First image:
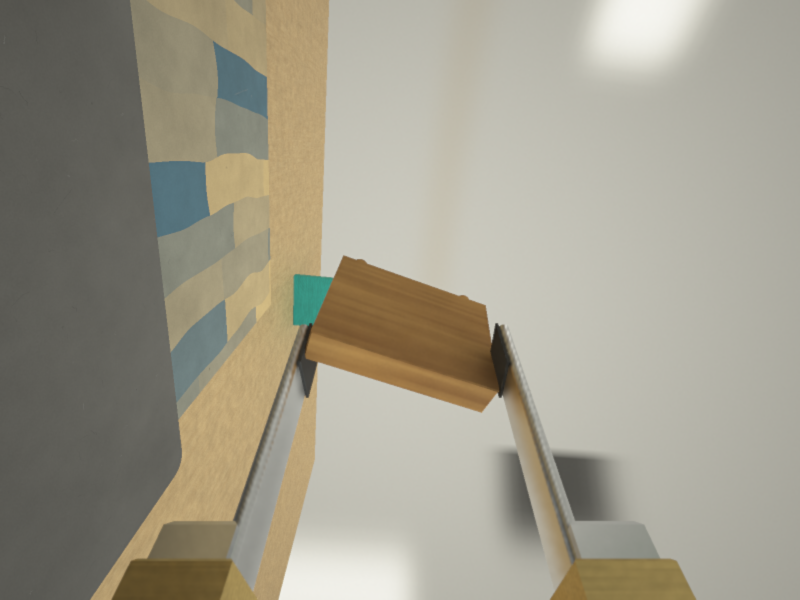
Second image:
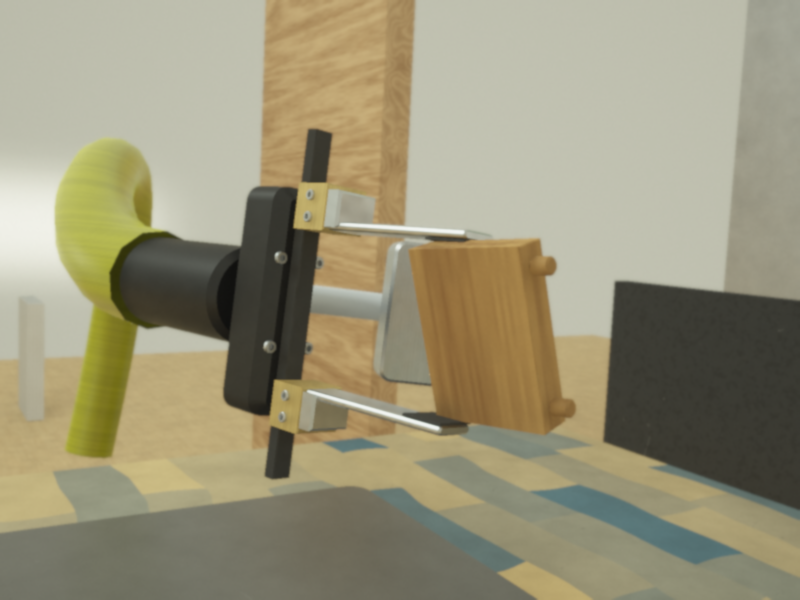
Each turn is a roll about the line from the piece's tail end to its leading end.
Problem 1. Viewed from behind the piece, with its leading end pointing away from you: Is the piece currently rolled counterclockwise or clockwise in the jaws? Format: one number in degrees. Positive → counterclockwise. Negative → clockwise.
-20
